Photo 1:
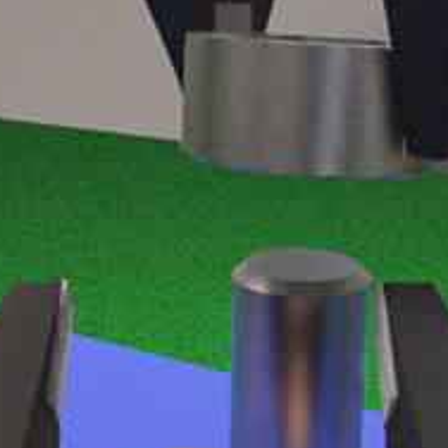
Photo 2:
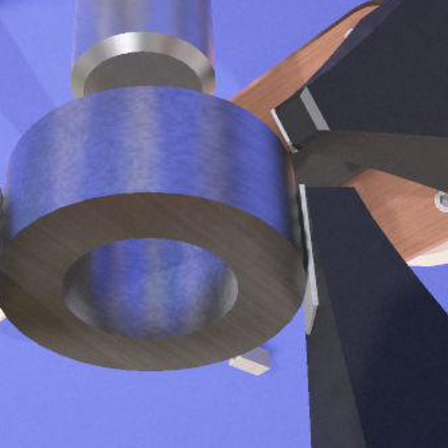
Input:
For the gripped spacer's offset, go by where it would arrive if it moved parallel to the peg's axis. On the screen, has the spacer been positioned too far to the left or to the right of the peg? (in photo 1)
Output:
It has been positioned too far to the right.
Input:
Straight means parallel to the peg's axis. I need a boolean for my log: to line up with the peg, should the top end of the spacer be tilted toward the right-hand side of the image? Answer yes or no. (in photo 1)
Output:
no
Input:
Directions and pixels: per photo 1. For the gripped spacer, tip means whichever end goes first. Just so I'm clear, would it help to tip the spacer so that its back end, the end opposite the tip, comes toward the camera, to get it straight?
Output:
Yes
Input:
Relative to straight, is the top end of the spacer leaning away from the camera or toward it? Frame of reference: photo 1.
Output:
It leans 2 degrees away from the camera.
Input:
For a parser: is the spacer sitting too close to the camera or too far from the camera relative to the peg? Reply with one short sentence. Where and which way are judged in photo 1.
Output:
It is too close to the camera.
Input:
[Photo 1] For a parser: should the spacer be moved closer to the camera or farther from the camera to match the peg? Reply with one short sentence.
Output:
It should be moved farther from the camera.
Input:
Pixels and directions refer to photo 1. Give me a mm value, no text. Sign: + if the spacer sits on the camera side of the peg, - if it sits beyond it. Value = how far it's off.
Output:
0.7
